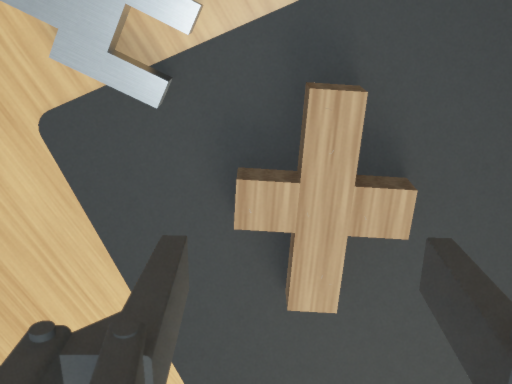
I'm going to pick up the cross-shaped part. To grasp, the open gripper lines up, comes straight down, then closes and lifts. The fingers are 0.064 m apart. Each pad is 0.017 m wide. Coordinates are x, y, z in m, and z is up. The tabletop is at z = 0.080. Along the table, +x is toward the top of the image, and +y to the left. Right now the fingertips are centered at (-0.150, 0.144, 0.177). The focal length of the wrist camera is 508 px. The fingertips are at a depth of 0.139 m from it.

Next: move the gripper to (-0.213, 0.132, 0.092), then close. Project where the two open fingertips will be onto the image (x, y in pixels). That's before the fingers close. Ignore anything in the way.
(242, 295) and (378, 296)

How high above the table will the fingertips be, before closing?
0.012 m

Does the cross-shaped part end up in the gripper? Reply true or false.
true
